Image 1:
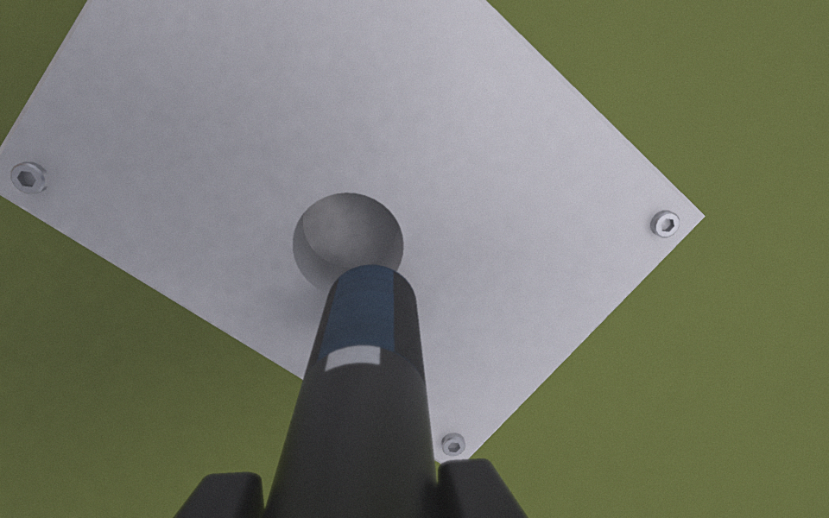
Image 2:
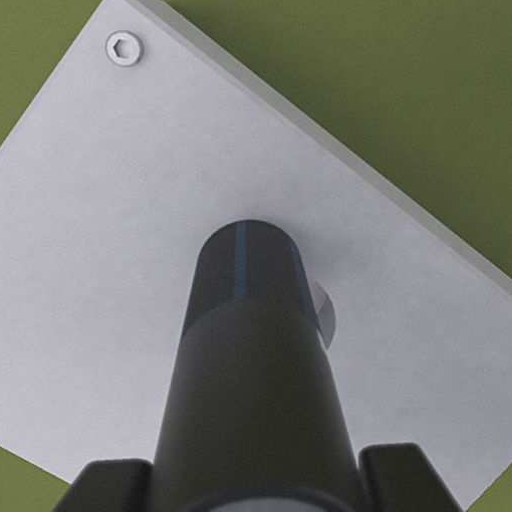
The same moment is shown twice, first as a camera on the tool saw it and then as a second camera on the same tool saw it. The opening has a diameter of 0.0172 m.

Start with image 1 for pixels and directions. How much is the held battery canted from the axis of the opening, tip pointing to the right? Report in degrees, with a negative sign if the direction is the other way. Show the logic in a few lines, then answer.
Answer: Tip at [372, 305]
30 mm back along its center line: [361, 427]
If it were straight, that would be at [375, 427]
The difference has a component of 13.9 px to the left
At about 9.68 px/mm, that's 13.9 / 9.68 = 1.4 mm
Its tail end leans asin(1.4 / 30) = 3° that way, so its tip points to the right
Answer: 3
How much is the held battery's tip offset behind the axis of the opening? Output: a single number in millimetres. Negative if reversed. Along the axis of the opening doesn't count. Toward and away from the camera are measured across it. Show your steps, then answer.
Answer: Image 1: tip at [372, 305], opening at [348, 247]
Image 2: tip at [250, 268], opening at [276, 324]
Let g be the gap along the axis, d the offset away from image 1's camera, and s the offset to the right in image 1
s ≈ 3.9 mm
In image 1 it looks 8.9 mm out along the axis: 0.31 g + 0.95 d - 0.07 s = 8.9
In image 2 it looks -7.6 mm out along the axis: 0.45 g - 0.89 d - 0.03 s = -7.6
Solving: g = 1.5 mm, d = 9.2 mm
Answer: 9.2
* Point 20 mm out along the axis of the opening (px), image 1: [343, 299]
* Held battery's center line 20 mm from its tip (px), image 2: [251, 338]
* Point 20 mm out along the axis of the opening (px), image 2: [277, 406]
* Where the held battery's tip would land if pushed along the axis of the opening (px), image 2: [250, 264]
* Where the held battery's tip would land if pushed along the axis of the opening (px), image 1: [371, 301]
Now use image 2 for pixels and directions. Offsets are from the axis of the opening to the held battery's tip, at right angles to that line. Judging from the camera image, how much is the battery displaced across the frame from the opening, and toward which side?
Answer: 4.0 mm toward the left
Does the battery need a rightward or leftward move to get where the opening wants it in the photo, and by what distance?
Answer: Rightward, 4.0 mm
